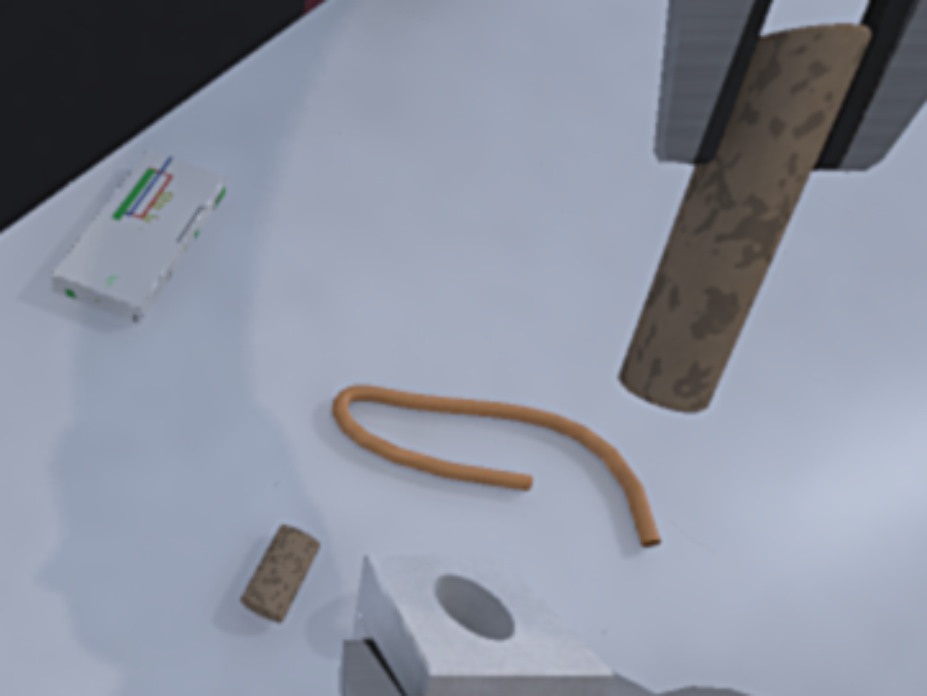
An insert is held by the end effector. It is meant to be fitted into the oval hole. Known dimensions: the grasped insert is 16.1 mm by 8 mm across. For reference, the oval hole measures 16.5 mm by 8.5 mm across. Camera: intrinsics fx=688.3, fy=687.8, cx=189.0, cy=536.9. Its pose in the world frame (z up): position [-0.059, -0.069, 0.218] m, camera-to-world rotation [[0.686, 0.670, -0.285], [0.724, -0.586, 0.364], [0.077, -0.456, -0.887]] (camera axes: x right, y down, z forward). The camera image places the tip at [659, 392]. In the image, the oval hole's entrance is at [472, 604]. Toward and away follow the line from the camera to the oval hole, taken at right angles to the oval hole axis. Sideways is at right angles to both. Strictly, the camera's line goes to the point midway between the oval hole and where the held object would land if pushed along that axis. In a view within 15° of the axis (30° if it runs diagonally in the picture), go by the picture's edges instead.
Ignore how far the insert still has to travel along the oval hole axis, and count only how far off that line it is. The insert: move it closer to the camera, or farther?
Closer

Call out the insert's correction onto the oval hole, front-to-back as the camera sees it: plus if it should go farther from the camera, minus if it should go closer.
-9.3 mm

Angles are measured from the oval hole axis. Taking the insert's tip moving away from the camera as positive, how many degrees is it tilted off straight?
2°

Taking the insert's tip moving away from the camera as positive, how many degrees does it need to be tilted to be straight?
-2°

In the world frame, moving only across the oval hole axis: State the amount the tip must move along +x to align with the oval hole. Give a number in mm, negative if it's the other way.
-10.8

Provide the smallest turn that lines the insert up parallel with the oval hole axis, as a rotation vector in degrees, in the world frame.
[-1, -4, 1]

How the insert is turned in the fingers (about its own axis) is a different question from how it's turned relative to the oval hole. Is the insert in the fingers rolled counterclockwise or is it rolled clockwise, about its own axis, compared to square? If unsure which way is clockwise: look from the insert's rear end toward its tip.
Counterclockwise

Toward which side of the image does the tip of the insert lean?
Left

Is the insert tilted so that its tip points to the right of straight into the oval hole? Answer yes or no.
no

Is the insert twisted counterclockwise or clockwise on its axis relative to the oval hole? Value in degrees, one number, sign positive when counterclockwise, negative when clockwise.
-16

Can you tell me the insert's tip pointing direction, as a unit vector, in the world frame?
[0.41, -0.38, -0.83]

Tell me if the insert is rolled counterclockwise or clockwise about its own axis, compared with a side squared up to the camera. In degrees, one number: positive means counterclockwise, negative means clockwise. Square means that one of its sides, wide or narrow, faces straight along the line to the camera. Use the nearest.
21

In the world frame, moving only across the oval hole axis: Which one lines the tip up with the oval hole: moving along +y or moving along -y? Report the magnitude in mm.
-y, 12.4 mm
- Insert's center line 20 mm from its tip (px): [736, 198]
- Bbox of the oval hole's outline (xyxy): [433, 575, 515, 640]
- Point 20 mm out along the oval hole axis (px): [505, 458]
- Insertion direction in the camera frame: [-0.02, 0.90, 0.43]
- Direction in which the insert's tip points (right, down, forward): [-0.06, 0.87, 0.48]
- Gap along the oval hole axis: 27.8 mm
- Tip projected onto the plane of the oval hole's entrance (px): [593, 602]
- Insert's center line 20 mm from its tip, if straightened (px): [720, 197]
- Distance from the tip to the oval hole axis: 16.4 mm
